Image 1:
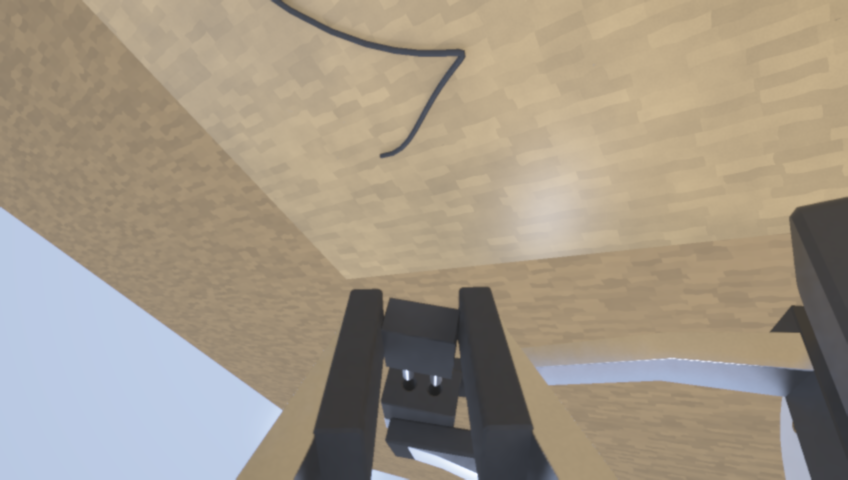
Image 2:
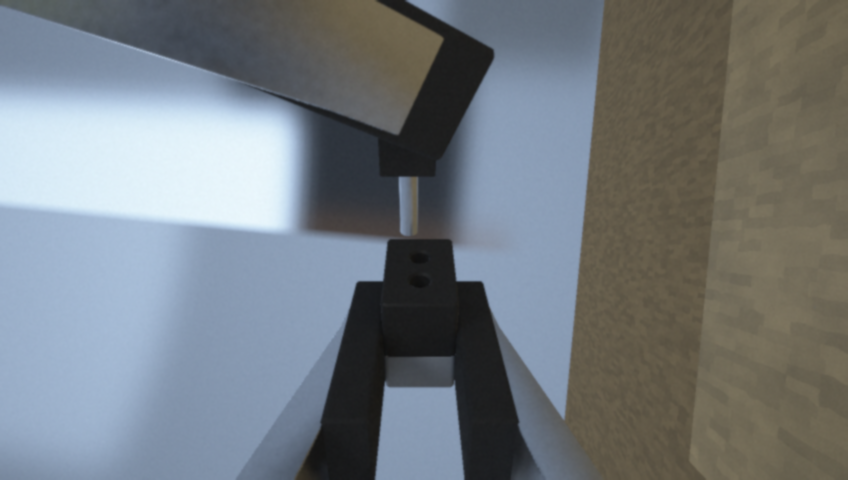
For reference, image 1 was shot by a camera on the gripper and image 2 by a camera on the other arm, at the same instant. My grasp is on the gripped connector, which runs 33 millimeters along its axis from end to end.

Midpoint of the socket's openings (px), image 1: [422, 386]
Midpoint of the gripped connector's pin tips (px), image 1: [422, 377]
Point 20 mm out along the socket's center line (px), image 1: [421, 358]
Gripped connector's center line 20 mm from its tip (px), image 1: [421, 345]
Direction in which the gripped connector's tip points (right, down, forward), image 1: [0.01, 0.64, 0.77]
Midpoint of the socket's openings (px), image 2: [419, 267]
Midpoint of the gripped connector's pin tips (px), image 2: [409, 220]
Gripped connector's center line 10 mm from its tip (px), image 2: [409, 173]
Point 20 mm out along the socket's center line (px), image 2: [419, 181]
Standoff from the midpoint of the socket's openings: 11.9 mm
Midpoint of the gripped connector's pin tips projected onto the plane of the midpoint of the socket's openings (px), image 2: [410, 269]
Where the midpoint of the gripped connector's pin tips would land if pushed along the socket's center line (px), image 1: [422, 392]

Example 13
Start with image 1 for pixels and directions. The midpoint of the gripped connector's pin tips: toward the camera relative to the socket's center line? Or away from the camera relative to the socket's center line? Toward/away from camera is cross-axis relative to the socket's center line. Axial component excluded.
Toward

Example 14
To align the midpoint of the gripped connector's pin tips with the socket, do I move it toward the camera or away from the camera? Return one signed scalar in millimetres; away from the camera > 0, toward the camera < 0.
2.0

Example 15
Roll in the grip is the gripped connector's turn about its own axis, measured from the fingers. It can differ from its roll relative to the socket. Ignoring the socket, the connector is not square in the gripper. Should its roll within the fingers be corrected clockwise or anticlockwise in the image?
Anticlockwise

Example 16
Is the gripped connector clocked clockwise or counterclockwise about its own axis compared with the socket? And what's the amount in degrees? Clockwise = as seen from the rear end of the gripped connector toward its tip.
0°

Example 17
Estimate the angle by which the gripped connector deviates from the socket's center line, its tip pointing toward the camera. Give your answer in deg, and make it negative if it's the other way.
0

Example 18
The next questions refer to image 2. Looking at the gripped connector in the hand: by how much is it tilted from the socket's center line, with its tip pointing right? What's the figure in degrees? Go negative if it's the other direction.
0
